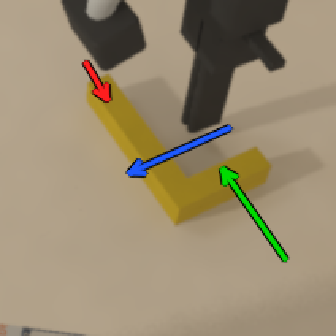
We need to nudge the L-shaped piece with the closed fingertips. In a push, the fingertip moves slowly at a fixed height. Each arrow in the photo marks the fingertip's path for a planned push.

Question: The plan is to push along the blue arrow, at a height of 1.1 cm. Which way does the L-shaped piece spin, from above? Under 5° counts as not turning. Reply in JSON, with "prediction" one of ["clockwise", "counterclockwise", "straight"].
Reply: {"prediction": "straight"}
